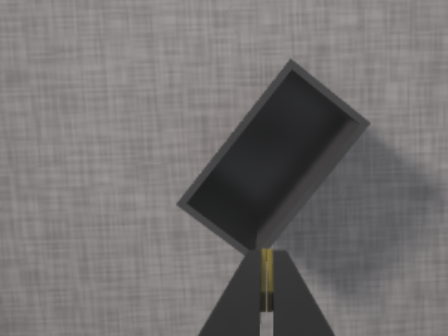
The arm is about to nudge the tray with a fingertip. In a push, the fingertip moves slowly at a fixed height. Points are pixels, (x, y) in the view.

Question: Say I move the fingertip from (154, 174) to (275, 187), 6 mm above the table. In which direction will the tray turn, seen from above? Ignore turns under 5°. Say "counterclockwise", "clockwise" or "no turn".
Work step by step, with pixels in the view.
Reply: In the view, it goes mostly right.
The center of mass is at (272, 154).
The push's line passes below the center of mass.
Pushing right, below the center of mass, turns it counterclockwise.
Answer: counterclockwise
